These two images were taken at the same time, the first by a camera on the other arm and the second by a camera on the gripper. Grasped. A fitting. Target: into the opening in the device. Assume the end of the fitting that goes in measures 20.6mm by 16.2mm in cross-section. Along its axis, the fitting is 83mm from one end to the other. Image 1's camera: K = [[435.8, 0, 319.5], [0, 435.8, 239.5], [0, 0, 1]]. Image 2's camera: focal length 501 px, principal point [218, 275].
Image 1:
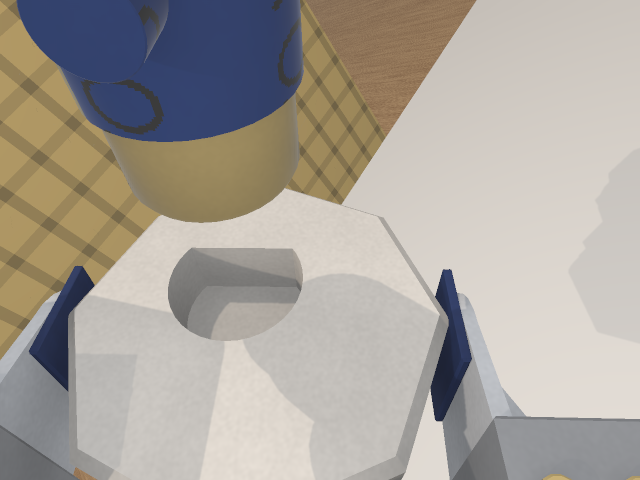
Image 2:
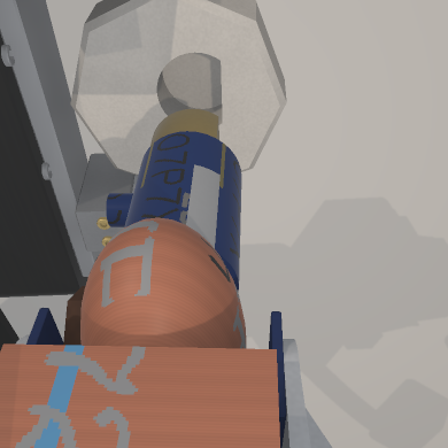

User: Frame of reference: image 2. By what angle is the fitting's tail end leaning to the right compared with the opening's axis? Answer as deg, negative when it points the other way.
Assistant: 0
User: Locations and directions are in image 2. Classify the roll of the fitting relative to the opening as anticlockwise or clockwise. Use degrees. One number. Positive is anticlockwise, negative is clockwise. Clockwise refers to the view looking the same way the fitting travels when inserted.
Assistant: 0
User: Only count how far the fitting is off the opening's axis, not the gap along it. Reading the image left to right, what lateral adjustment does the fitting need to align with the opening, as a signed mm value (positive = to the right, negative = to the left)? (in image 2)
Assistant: -1.5 mm
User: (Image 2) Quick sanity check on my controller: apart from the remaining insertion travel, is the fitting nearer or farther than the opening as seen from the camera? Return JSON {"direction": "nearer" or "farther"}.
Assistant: {"direction": "farther"}
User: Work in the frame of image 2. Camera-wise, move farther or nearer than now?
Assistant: Nearer
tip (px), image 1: [216, 163]
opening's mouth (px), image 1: [236, 279]
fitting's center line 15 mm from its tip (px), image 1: [184, 43]
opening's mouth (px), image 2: [197, 93]
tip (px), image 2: [195, 146]
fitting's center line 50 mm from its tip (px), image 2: [172, 309]
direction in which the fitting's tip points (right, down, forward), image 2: [0.05, -0.73, 0.68]
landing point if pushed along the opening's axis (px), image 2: [202, 98]
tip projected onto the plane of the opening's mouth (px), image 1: [246, 273]
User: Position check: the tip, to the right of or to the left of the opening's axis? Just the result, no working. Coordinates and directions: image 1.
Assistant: right
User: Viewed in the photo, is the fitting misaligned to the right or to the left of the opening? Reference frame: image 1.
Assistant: Right
